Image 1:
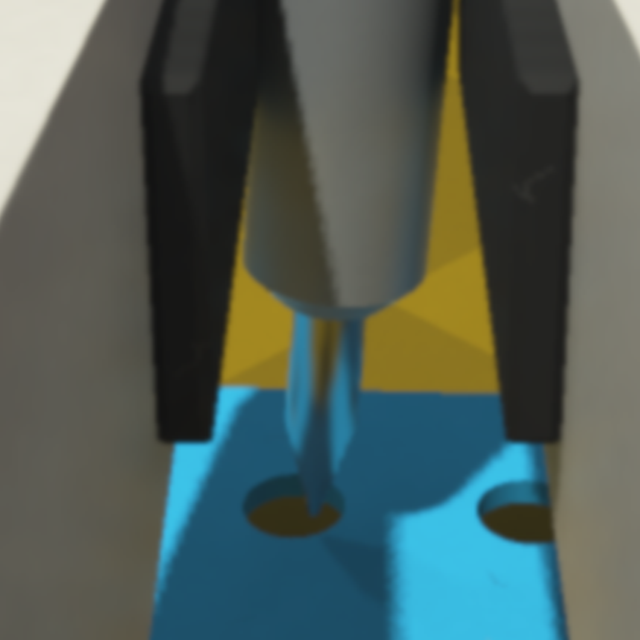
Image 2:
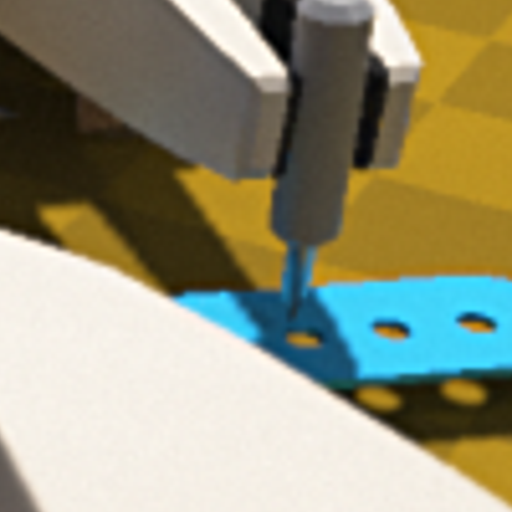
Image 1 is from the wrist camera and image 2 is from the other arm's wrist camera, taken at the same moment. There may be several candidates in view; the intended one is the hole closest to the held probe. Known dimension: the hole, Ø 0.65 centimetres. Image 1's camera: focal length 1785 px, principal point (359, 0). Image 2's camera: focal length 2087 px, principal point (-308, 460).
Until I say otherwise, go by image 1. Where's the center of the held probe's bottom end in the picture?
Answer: (313, 512)
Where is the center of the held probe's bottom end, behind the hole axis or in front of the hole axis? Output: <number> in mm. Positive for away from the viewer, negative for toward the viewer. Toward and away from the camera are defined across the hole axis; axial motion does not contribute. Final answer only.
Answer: -2.6
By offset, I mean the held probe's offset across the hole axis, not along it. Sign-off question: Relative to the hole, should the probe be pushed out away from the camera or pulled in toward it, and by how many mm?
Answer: Out away from the camera, 2.6 mm
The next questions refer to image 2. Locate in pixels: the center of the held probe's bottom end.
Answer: (290, 321)
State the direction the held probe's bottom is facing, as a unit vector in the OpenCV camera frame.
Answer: [0.05, 0.79, 0.61]
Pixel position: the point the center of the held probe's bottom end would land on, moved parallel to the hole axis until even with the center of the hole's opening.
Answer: (288, 328)
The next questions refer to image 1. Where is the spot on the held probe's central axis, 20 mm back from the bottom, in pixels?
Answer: (338, 222)
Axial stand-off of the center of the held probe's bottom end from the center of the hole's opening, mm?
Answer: 1.4 mm
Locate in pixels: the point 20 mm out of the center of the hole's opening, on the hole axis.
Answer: (289, 226)
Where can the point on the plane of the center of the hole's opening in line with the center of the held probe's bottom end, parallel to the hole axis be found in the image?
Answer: (313, 530)
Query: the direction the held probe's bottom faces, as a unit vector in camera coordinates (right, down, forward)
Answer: [-0.08, 0.94, 0.33]
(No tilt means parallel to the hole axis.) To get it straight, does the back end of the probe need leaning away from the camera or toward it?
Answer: Toward the camera
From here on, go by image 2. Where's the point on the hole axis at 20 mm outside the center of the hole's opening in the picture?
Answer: (327, 223)
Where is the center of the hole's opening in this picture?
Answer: (303, 336)
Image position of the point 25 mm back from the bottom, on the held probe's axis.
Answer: (310, 183)
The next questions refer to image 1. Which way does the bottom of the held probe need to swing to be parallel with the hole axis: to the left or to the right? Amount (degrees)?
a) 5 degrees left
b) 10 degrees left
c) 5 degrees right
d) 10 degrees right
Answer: c
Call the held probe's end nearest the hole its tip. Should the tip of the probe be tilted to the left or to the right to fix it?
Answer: The tip should be tilted to the right.
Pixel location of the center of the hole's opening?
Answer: (293, 505)
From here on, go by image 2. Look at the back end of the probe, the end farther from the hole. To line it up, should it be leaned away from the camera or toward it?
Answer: Away
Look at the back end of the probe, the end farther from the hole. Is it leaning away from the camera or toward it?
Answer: Toward it
